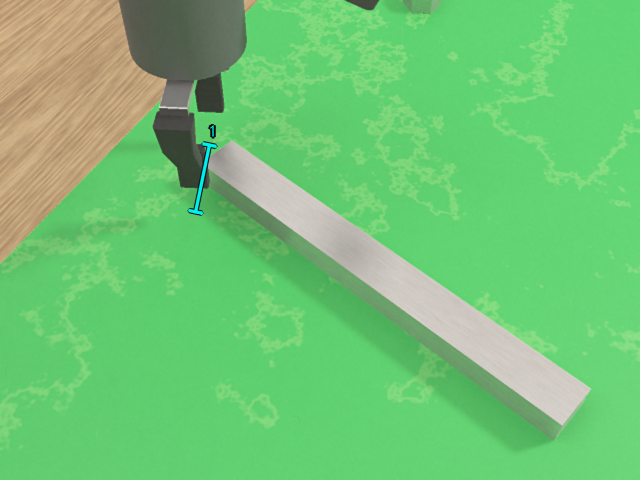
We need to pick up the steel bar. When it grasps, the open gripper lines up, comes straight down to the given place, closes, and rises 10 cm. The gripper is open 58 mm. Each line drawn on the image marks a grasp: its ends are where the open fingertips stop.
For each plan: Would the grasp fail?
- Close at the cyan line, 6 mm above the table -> Yes.
